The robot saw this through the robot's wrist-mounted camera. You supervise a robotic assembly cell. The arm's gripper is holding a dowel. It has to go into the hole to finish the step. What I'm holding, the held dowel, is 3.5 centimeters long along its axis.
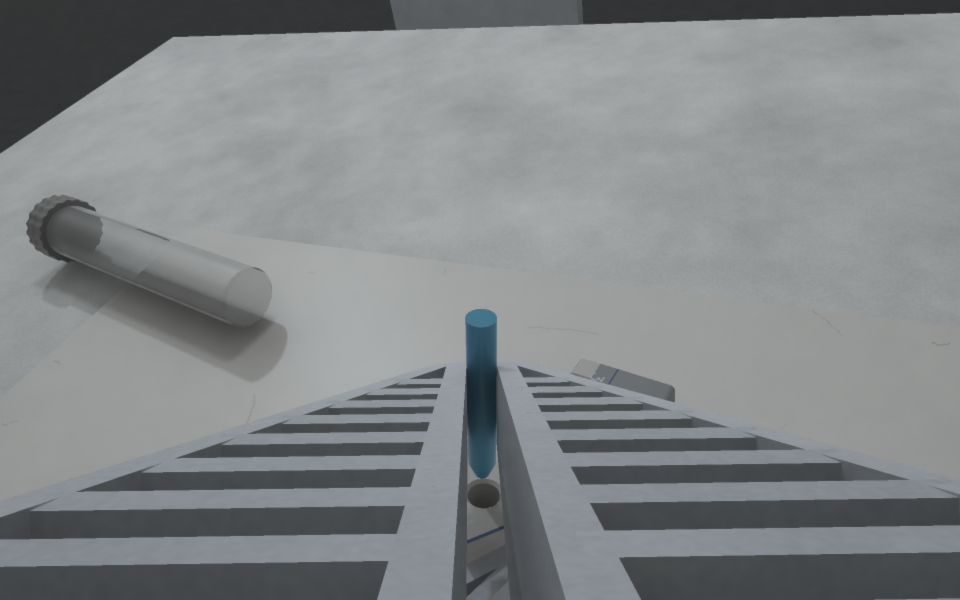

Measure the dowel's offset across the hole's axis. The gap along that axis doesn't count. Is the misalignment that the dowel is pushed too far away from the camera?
Yes
